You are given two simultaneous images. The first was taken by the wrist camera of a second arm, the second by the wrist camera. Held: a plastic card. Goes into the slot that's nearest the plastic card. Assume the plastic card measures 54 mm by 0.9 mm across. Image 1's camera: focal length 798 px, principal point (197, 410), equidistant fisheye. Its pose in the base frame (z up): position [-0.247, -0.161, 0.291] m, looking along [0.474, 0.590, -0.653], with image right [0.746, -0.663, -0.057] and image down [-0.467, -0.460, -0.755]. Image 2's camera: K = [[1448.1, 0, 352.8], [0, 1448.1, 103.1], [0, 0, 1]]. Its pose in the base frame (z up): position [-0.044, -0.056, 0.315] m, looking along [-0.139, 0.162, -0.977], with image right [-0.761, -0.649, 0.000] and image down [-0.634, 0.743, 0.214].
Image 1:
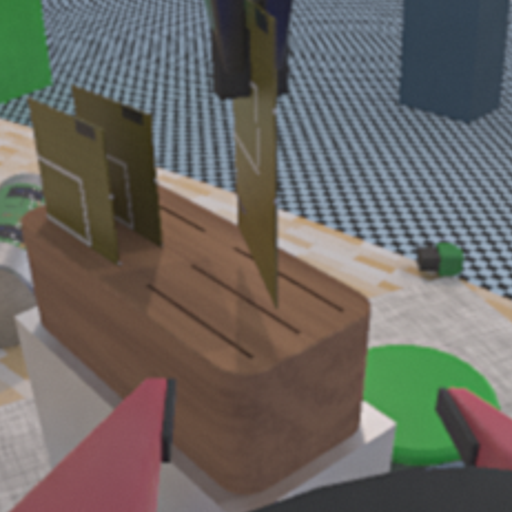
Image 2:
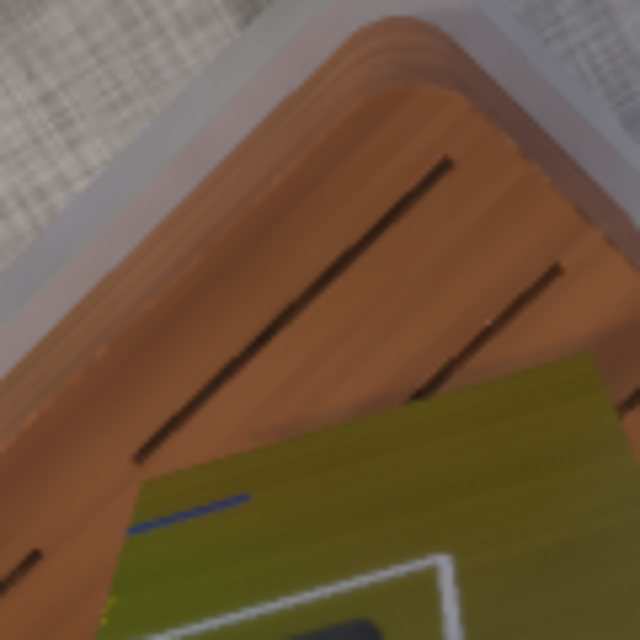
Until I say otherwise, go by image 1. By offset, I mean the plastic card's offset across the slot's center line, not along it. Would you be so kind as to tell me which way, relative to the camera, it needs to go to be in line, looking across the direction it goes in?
Toward the camera
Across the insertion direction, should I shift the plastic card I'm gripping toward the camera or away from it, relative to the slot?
I should shift it toward the camera.
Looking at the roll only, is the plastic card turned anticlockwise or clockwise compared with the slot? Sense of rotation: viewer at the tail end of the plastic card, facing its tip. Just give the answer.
clockwise
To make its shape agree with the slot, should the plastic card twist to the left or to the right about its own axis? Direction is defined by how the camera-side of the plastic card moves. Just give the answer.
right
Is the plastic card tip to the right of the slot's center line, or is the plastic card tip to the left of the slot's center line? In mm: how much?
right, 4.8 mm
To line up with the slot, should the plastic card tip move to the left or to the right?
left
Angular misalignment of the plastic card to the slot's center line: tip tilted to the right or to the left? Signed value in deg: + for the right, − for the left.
0
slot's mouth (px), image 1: (242, 296)
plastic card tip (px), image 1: (256, 264)
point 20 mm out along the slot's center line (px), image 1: (240, 243)
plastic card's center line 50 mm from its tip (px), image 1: (252, 118)
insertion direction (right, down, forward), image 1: [0.06, 0.75, 0.65]
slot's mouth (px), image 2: (397, 417)
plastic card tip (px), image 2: (364, 418)
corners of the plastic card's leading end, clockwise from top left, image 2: (153, 476), (578, 352), (580, 359), (156, 483)
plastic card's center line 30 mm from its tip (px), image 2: (367, 553)
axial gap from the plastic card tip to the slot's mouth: 10.1 mm
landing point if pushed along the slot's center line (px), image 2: (364, 383)
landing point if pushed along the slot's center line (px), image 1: (256, 290)
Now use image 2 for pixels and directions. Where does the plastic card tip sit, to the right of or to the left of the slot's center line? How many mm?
left, 3.9 mm
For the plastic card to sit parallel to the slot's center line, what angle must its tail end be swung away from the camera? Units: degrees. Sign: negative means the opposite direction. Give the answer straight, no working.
0
